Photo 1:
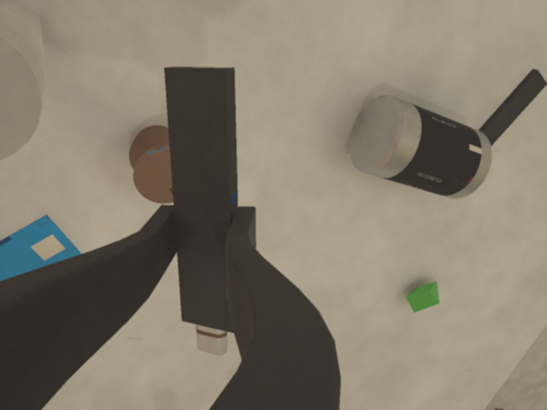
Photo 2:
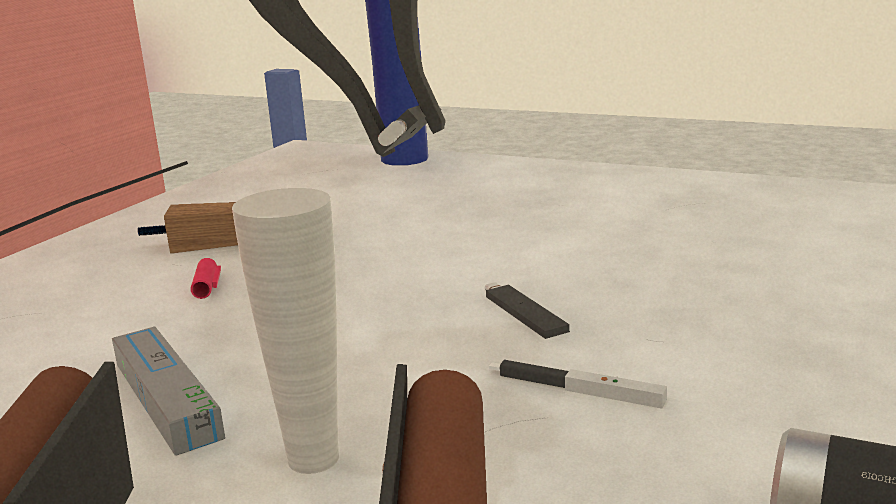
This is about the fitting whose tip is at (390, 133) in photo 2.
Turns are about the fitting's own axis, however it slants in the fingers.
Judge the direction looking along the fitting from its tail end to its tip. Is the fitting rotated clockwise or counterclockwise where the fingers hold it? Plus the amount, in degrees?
18° clockwise
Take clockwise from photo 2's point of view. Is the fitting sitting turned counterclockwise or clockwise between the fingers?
counterclockwise
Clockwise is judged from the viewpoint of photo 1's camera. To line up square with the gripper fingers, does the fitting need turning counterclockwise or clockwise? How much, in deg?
18° counterclockwise
